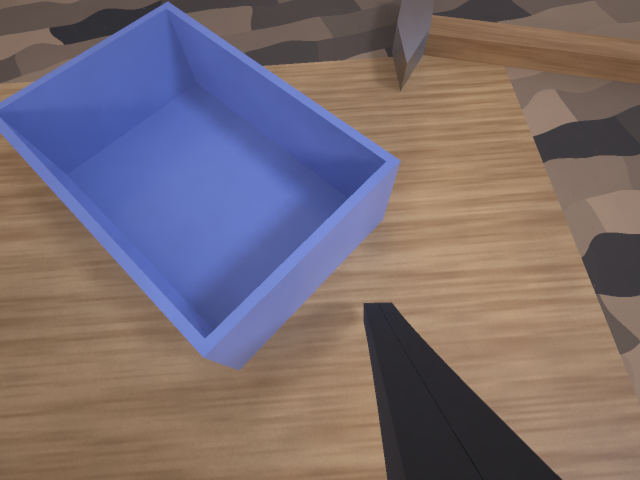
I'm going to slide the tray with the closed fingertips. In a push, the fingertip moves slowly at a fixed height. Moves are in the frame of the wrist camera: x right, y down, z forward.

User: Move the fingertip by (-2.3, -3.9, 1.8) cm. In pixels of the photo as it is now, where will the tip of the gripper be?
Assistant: (321, 219)

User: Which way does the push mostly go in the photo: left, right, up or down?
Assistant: up

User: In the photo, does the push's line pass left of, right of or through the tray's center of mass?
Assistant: Right of it

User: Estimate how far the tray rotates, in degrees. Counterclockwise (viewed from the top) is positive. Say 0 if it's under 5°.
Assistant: 8

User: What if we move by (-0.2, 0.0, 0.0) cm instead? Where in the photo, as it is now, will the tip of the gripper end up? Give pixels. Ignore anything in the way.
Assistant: (372, 310)

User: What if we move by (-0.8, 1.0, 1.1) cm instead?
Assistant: (355, 328)
